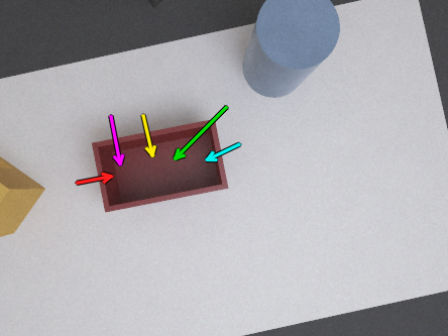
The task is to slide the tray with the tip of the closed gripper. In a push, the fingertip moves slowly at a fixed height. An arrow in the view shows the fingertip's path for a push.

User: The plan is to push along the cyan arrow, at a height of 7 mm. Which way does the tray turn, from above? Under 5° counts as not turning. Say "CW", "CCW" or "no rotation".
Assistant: no rotation
